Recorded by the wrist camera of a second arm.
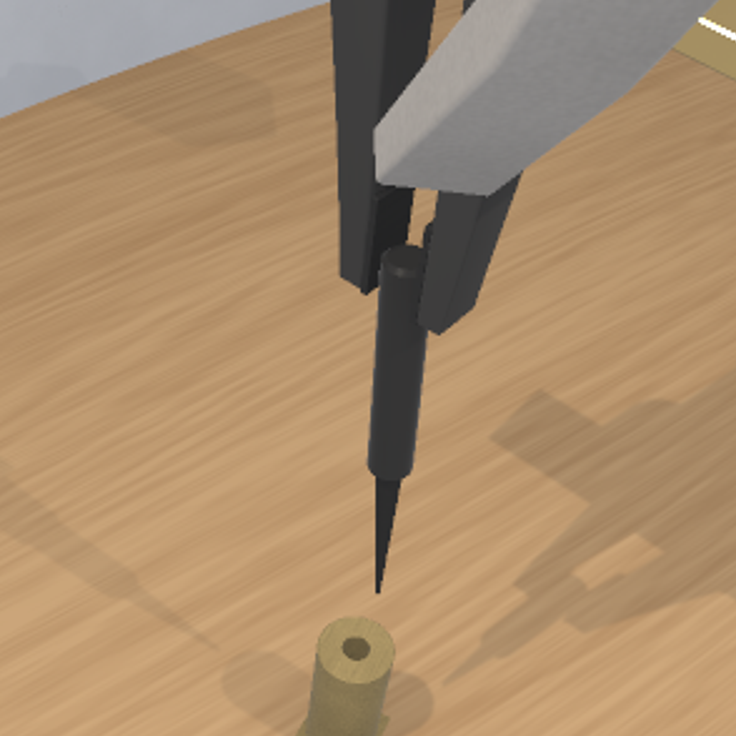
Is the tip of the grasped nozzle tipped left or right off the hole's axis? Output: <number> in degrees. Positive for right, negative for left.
3
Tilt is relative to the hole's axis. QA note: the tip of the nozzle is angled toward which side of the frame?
Right
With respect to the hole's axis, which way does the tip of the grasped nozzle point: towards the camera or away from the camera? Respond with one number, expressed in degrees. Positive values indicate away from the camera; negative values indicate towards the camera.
-2
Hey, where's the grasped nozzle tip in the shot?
(377,592)
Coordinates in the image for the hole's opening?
(356,648)
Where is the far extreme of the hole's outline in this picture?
(358,636)
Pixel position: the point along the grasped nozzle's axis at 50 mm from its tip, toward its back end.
(391,445)
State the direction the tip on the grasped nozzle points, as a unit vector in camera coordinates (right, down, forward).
[0.03, 0.60, 0.80]
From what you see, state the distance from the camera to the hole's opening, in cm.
30.8 cm
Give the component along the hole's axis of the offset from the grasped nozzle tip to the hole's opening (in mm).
26.2 mm
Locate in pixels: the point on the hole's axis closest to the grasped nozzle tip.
(366,590)
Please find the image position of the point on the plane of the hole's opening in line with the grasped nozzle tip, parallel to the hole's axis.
(366,650)
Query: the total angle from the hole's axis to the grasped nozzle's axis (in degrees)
4°
